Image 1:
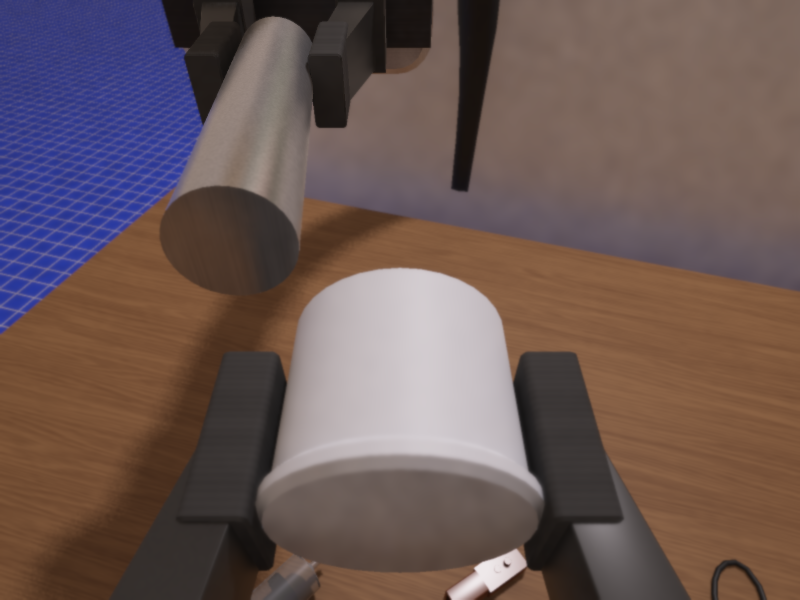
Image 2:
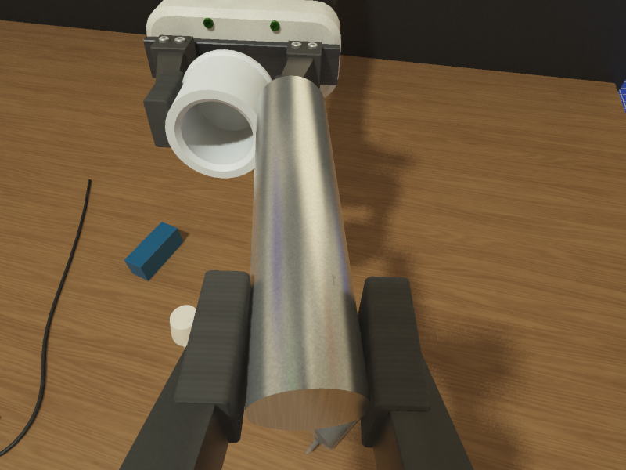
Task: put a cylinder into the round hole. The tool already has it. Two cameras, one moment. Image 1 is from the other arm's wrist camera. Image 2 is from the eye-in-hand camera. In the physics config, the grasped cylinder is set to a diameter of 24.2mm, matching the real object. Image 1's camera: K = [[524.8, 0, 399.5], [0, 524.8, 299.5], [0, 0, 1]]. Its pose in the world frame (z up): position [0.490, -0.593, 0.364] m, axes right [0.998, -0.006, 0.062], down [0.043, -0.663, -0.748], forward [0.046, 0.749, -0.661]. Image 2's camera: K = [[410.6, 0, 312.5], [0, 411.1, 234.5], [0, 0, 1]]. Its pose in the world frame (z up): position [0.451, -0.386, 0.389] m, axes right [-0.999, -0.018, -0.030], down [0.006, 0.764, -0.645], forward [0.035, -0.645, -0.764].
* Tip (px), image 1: (231, 245)
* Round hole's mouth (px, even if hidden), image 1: (400, 343)
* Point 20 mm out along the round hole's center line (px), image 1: (399, 272)
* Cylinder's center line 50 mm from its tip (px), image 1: (260, 127)
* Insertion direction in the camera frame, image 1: [0.00, 0.73, -0.69]
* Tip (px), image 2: (291, 107)
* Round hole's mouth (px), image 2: (216, 137)
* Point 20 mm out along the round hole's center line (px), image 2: (206, 167)
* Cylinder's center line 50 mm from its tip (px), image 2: (297, 208)
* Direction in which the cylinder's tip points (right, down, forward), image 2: [-0.07, -0.76, 0.65]
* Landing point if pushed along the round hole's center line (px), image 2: (292, 97)
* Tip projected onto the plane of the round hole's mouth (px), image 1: (220, 275)

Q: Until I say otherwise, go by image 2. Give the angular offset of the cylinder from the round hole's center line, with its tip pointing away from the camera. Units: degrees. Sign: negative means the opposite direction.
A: -3

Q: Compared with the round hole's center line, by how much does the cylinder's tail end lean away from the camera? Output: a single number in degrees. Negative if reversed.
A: 3

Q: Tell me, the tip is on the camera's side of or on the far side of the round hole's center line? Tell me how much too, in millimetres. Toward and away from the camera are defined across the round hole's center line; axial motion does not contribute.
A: Camera's side, 26.2 mm

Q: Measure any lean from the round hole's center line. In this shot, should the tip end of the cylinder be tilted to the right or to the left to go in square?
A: It should be tilted to the right.

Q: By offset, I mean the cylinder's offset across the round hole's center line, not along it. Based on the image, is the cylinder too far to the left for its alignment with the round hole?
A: No

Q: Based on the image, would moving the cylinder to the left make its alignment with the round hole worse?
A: No

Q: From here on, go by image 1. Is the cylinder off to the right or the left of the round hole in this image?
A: The left

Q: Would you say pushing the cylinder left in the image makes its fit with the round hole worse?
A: Yes

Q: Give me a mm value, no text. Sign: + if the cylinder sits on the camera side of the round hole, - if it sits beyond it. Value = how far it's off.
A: 11.6
